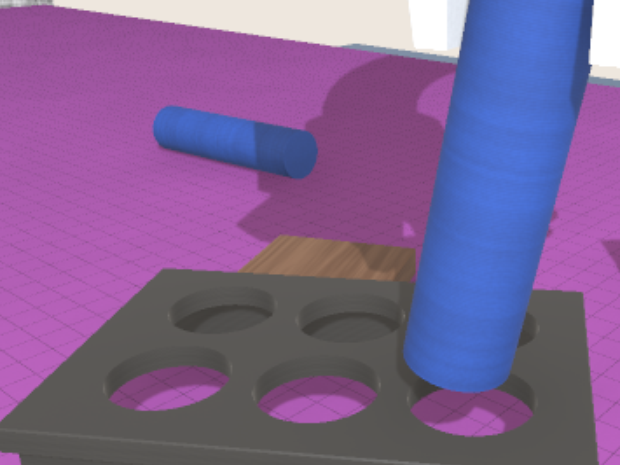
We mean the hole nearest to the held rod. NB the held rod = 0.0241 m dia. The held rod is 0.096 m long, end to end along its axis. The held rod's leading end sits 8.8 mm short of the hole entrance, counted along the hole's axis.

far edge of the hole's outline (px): (472,365)
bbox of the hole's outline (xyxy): [407, 365, 536, 436]
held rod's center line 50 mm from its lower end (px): (504,147)
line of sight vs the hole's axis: 57.6°
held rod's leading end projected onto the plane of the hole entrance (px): (456,392)
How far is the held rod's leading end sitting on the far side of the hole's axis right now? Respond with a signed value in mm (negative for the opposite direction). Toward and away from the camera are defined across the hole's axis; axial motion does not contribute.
2.2
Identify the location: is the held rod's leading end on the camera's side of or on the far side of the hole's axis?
far side
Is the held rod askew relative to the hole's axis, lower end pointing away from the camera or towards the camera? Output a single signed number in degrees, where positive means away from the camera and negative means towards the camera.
5.1
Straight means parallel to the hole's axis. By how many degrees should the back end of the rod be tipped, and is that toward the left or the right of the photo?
9.9°, toward the left.
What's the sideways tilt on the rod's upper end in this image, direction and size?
Right, 9.9°
